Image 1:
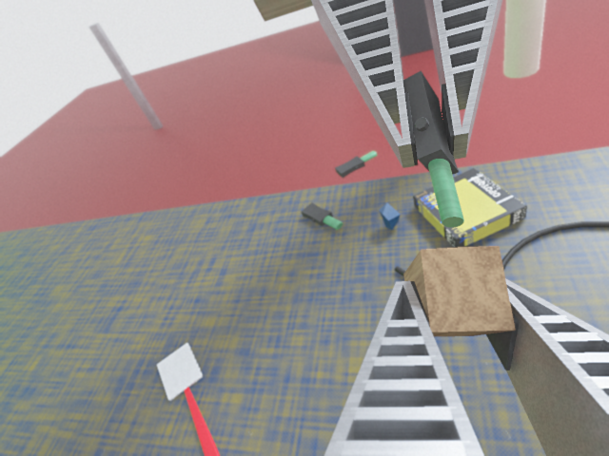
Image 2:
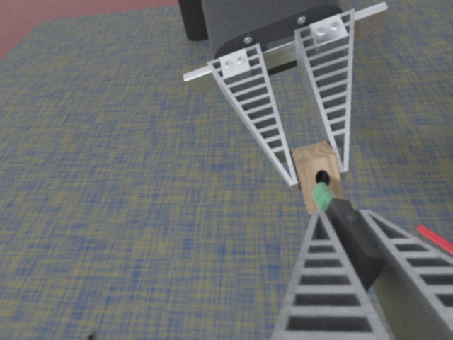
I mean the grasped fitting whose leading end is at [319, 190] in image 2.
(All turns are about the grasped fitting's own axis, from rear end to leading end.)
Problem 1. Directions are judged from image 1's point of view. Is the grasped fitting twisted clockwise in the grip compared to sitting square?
No
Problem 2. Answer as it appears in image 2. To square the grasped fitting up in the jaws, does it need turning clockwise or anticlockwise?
Anticlockwise
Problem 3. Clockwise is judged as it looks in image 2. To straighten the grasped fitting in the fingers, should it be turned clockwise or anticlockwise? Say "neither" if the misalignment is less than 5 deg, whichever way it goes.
Anticlockwise
